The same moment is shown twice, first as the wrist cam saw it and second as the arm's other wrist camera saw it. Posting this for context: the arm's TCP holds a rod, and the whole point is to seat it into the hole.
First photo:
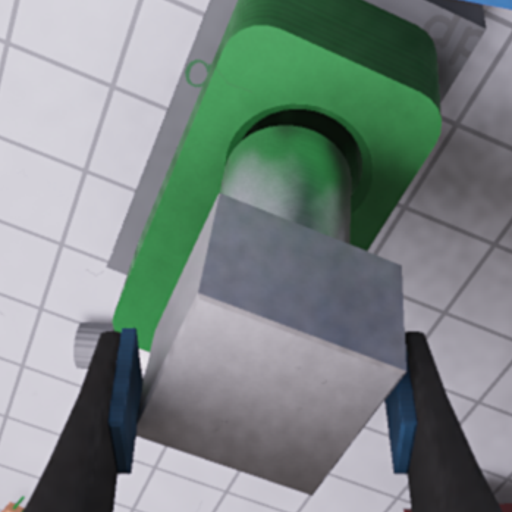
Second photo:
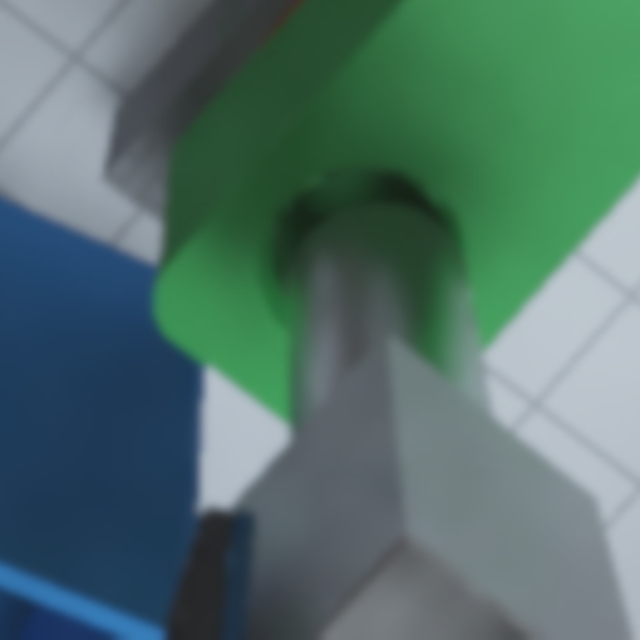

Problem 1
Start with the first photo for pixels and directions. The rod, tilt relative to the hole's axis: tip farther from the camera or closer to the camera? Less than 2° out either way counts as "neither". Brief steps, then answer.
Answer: If it were straight, the rod would be seen about 33° from end-on
It's seen about 32° from end-on
Its tail end leans 33 - 32 = 1° closer to the camera, so its tip points farther from the camera
So: neither
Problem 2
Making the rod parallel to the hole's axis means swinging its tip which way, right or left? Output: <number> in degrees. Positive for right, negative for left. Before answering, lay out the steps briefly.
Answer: Tip at x=288, y=177
50 mm back along its center line: x=266, y=356
If it were straight, that would be at x=259, y=356
The difference has a component of 7.2 px right
At about 6.62 px/mm, that's 7.2 / 6.62 = 1.1 mm
Its tail end leans asin(1.1 / 50) = 1° that way, so its tip points left
So: 1
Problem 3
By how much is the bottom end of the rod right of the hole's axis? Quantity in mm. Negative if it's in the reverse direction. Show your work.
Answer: Tip at x=288, y=177, hole at x=298, y=171
Gap along the axis ≈ 2.3 mm
Pushed straight in, it lands at x=289, y=171
Its miss has a component of 9.5 px left
Scale that way ≈ 5.19 px/mm
Offset = 9.5 / 5.19 = 1.8 mm
So: -1.8
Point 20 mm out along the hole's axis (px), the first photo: x=289, y=231
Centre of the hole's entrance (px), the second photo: x=362, y=263
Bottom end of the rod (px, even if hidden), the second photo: x=377, y=278
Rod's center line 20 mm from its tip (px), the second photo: x=388, y=396
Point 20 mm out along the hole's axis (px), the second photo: x=375, y=378
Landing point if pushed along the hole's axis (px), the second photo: x=375, y=266
